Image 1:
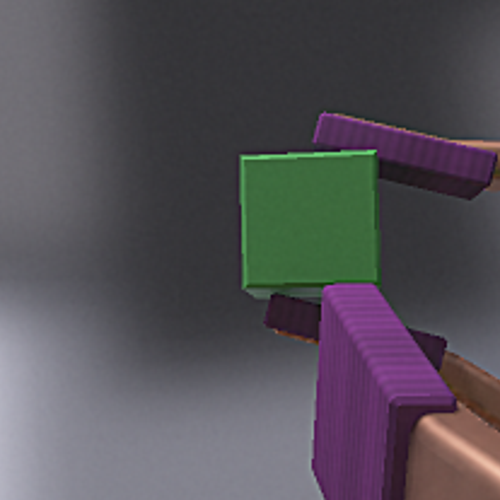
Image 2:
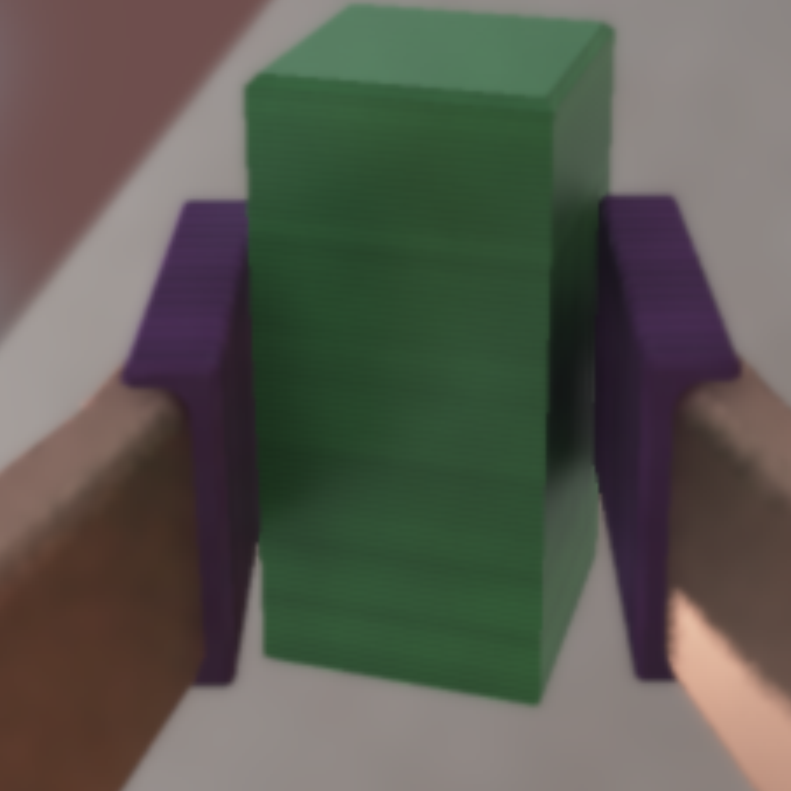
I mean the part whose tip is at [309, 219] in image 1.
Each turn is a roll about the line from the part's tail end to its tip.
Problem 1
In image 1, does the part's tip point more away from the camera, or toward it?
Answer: toward
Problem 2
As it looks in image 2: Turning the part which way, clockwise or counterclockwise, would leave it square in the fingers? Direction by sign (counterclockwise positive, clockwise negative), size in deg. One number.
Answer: 16
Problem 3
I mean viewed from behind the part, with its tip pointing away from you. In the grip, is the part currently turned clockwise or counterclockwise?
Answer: clockwise
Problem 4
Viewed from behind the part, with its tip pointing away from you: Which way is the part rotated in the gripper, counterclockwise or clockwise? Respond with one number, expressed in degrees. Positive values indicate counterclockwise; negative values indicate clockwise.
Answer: -16
